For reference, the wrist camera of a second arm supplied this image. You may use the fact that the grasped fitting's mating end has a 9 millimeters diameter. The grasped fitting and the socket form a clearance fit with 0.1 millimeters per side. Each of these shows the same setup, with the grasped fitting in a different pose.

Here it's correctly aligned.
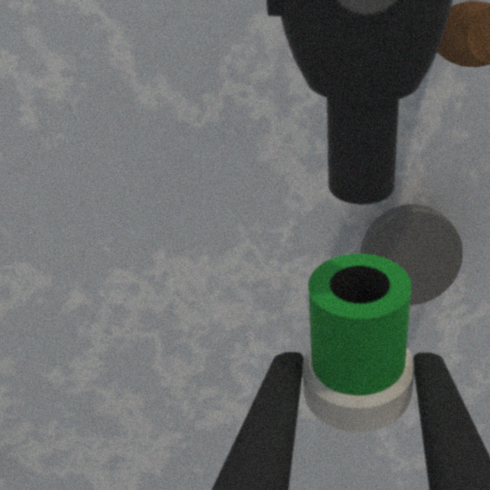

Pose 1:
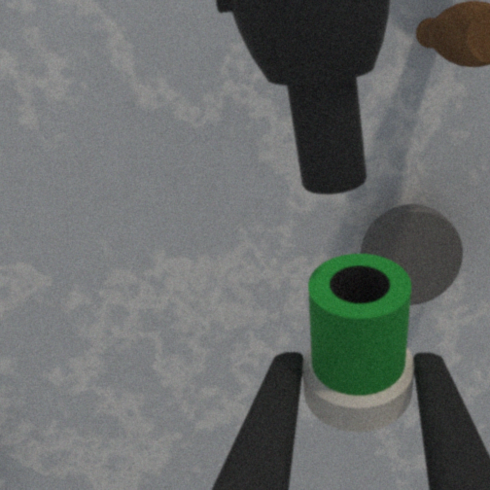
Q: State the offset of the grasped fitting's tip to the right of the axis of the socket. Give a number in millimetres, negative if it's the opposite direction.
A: -3.7
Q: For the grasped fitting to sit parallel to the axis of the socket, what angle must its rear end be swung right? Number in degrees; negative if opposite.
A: +6.5
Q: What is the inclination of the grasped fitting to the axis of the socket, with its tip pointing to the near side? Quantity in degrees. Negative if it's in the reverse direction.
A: +8.5
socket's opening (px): (359, 283)
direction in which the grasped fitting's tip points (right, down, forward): [0.09, 0.89, 0.45]
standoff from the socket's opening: 16.5 mm

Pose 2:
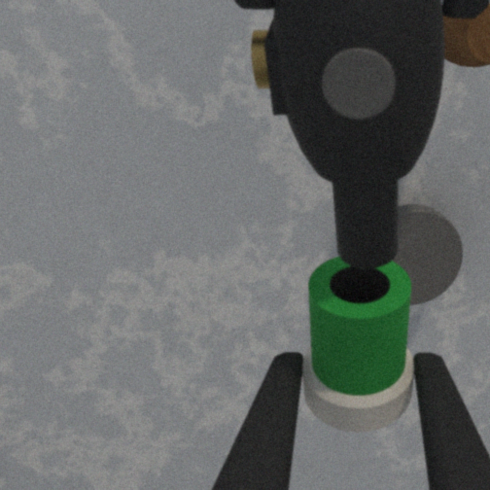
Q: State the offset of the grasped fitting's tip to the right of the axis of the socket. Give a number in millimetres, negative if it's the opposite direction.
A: +1.1
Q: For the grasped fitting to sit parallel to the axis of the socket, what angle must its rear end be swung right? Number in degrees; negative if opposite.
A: +3.1
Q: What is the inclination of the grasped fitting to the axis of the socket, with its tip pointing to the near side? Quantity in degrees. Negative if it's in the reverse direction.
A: -1.1
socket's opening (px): (359, 283)
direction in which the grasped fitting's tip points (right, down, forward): [0.03, 0.81, 0.59]
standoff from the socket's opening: 5.6 mm

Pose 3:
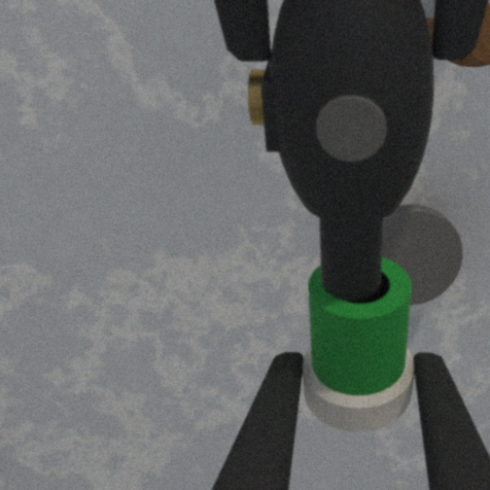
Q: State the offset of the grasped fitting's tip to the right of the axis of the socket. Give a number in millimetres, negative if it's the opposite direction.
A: -1.4
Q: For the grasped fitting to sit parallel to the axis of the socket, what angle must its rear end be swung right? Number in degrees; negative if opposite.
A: 0.0
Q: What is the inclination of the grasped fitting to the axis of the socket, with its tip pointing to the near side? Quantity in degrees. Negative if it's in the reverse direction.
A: 0.0
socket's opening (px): (359, 283)
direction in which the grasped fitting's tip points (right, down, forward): [-0.02, 0.82, 0.58]
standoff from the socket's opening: 0.1 mm

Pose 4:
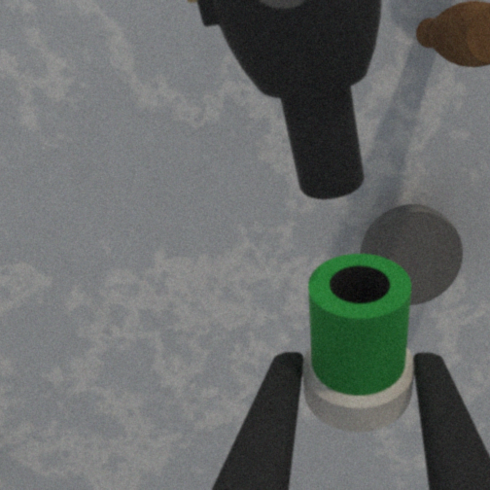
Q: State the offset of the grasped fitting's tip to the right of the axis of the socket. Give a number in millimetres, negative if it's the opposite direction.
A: -4.0
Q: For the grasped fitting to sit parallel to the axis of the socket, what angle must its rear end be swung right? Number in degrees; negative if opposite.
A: +8.6
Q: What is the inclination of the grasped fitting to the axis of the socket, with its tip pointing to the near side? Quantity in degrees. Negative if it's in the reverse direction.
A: +1.8
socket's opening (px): (359, 283)
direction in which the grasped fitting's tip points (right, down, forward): [0.13, 0.82, 0.55]
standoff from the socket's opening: 16.6 mm

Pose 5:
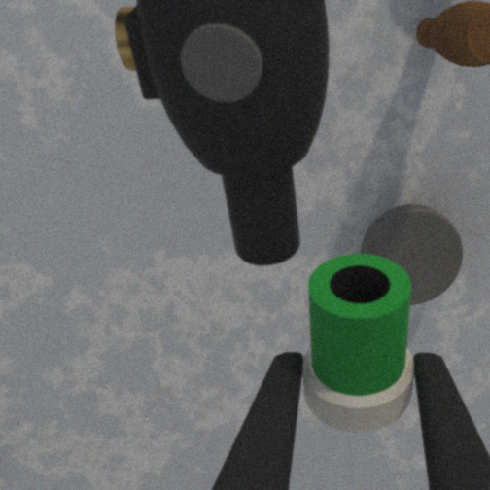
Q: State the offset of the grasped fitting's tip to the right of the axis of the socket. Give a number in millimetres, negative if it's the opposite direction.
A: -13.0
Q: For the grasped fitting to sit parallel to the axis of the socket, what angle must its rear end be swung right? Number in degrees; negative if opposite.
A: +2.6
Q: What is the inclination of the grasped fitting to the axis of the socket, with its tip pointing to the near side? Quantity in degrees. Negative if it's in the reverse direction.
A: -0.8
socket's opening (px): (359, 283)
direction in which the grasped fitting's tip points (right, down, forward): [0.02, 0.81, 0.59]
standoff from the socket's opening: 8.8 mm

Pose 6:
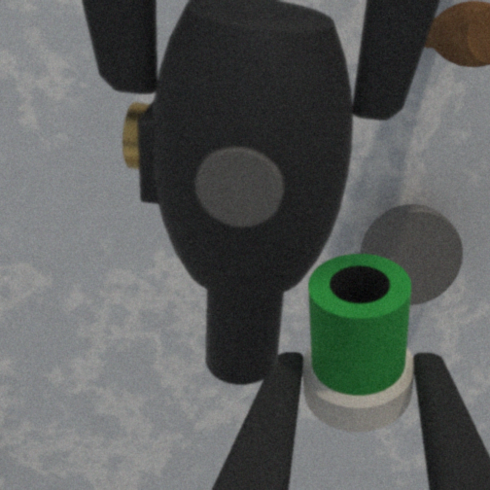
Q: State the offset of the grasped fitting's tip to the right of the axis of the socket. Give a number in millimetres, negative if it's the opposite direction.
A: -16.8
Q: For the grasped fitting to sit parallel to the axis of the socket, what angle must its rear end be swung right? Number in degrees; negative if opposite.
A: -7.6
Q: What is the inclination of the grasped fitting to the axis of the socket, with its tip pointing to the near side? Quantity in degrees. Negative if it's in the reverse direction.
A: +3.4
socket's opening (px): (359, 283)
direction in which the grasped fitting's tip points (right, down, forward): [-0.15, 0.85, 0.51]
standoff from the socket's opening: 0.8 mm
